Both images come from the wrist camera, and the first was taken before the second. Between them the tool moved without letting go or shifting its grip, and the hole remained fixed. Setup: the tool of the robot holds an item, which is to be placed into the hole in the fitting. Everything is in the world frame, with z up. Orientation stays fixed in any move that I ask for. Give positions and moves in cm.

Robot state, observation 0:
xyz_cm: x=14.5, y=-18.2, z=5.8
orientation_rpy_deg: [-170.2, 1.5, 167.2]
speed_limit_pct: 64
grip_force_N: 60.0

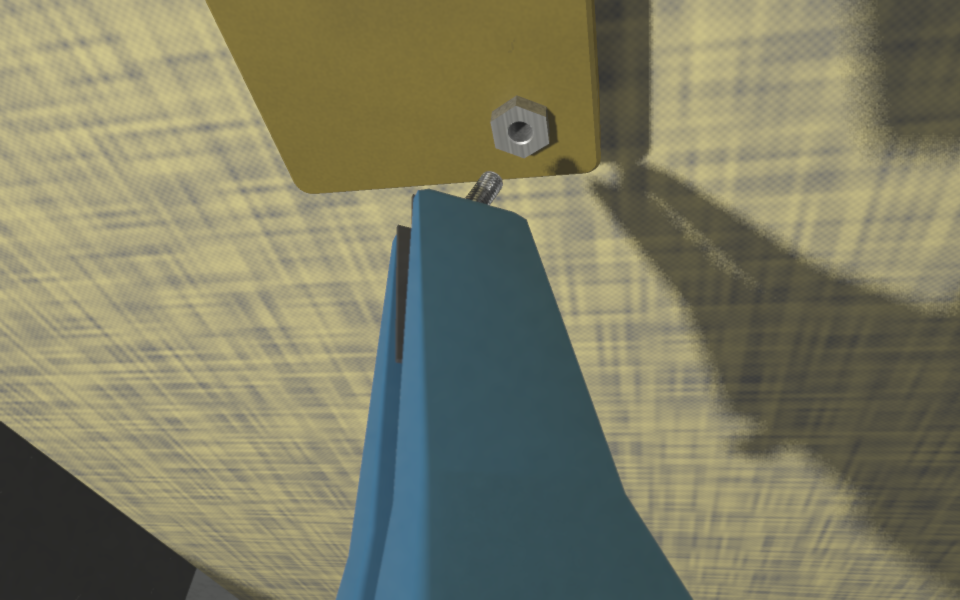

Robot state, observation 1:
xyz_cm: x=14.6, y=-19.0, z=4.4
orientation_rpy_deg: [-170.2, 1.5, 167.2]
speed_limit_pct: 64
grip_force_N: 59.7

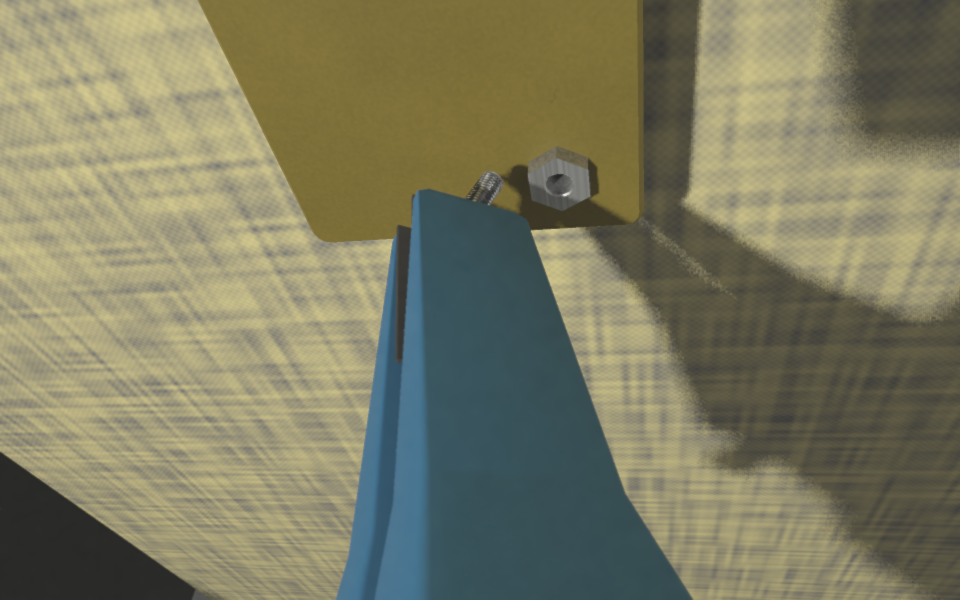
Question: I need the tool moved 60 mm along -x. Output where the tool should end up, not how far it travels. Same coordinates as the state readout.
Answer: x=8.6, y=-19.0, z=4.4

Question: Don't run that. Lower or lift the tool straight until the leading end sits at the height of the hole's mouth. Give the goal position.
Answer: x=14.6, y=-19.0, z=3.9

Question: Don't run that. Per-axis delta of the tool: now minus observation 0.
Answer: x=0.1, y=-0.8, z=-1.4
